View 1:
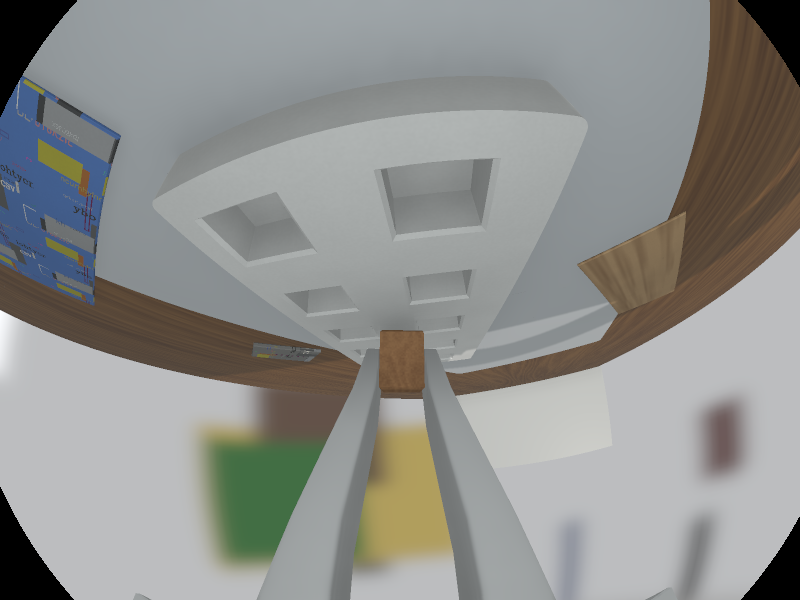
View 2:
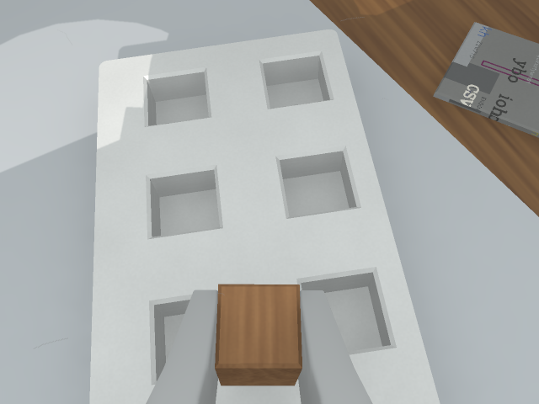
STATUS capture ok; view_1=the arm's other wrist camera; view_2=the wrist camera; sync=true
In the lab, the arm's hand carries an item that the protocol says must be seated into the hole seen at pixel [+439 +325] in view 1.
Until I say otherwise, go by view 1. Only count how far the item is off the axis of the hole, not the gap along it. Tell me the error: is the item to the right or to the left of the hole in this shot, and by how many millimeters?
To the left, 16.7 millimeters
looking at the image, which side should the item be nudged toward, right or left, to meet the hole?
right
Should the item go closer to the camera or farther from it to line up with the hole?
Farther
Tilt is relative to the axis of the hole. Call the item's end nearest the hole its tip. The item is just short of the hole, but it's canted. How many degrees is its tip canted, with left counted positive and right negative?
-4.6°
